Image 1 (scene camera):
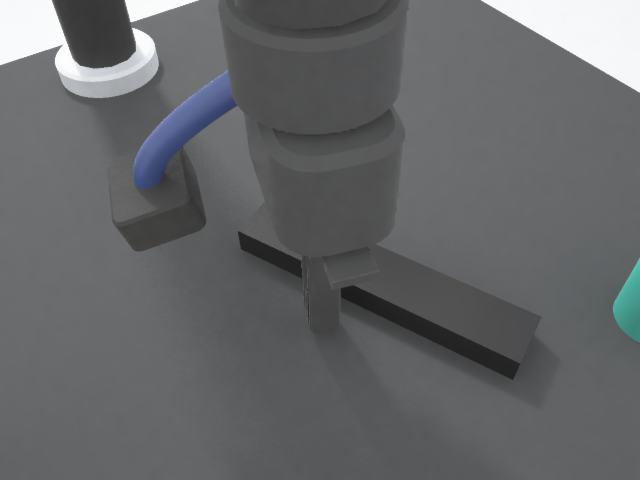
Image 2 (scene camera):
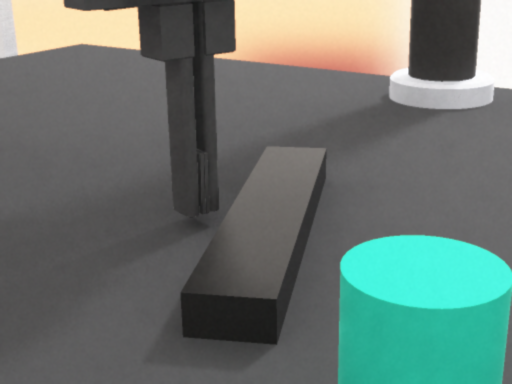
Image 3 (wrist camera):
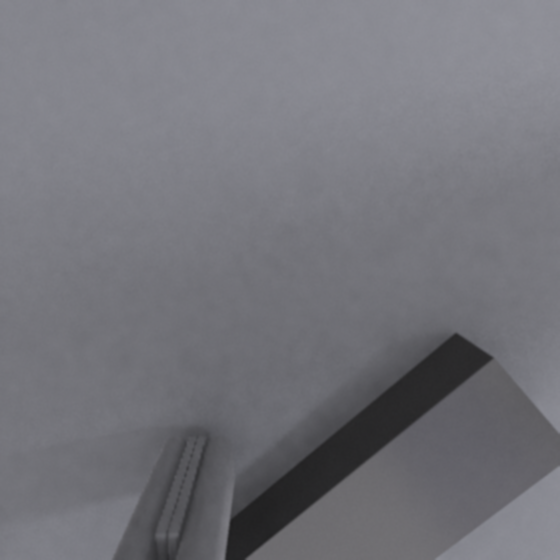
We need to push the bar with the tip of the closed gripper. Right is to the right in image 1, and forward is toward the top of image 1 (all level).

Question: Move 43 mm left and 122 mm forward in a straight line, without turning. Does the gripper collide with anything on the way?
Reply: Yes.
